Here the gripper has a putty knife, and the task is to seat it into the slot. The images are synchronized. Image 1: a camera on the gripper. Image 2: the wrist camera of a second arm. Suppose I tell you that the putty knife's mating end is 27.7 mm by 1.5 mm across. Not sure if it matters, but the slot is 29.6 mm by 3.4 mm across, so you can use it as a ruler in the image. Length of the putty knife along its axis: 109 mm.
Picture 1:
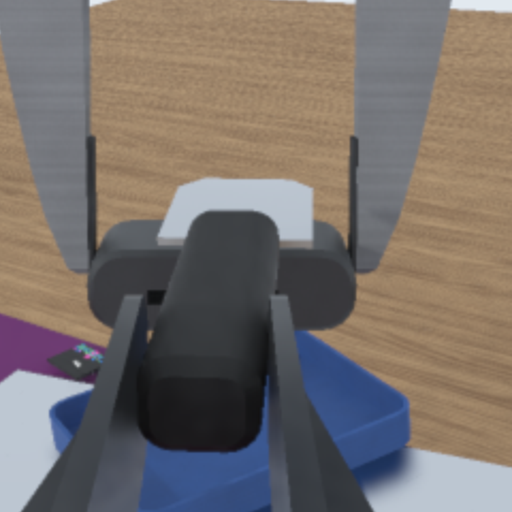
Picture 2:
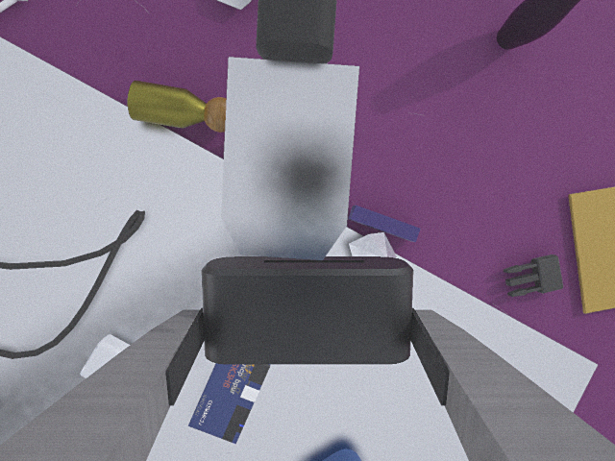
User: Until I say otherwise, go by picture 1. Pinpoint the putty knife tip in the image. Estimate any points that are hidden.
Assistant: [248, 180]

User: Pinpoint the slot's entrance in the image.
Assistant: [212, 297]

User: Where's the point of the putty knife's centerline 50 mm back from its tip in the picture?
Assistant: [231, 257]

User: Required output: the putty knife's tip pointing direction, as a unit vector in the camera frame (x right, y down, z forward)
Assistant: [0.07, -0.29, 0.95]

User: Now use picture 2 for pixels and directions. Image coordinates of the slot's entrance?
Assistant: [314, 261]

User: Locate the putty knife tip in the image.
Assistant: [281, 257]

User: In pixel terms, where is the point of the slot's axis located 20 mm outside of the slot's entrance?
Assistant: [314, 193]

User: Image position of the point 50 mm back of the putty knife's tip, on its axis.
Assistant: [296, 23]

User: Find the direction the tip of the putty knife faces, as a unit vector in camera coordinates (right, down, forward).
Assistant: [-0.07, 0.99, 0.11]

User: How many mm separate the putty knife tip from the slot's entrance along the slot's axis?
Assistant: 7 mm

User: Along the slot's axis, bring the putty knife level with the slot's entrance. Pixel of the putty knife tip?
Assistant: [282, 289]

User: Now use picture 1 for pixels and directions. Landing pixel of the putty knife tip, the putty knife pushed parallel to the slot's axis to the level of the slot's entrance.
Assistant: [247, 173]

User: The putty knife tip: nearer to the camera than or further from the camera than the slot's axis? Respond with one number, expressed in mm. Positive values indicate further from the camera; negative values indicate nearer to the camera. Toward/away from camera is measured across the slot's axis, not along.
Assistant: -29

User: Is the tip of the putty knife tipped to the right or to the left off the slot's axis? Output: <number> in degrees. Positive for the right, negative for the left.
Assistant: 4

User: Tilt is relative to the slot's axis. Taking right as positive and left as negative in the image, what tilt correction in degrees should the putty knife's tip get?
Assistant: -4°

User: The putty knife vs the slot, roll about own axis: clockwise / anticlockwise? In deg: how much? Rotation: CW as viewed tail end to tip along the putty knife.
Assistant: 0°

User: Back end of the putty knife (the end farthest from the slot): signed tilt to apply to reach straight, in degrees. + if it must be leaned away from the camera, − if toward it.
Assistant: -2°
